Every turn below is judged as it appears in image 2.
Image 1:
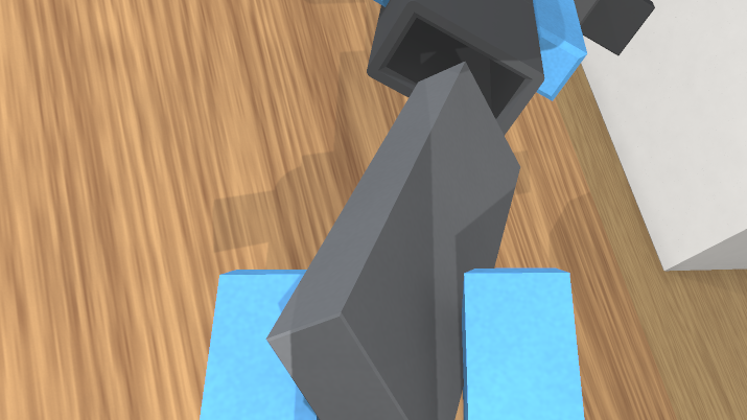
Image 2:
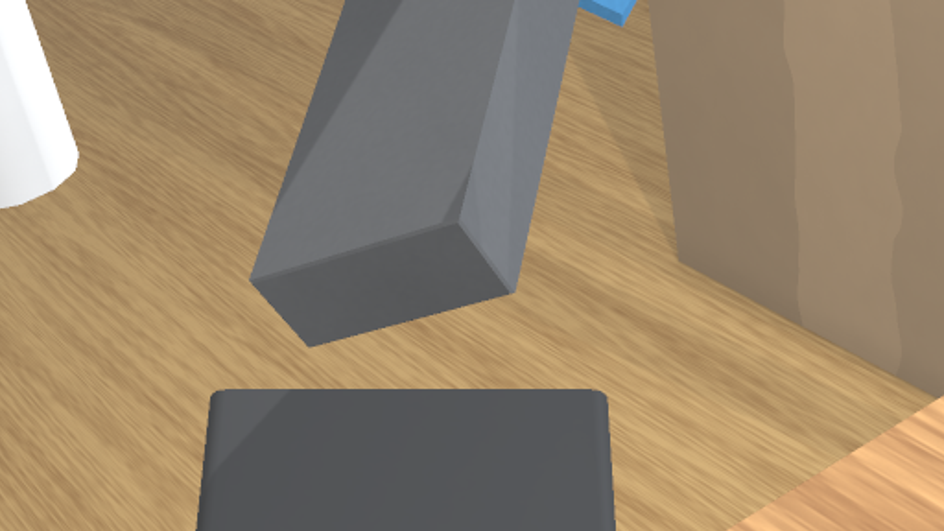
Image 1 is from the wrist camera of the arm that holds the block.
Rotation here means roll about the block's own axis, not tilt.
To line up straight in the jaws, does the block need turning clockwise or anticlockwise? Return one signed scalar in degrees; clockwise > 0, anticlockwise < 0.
-28
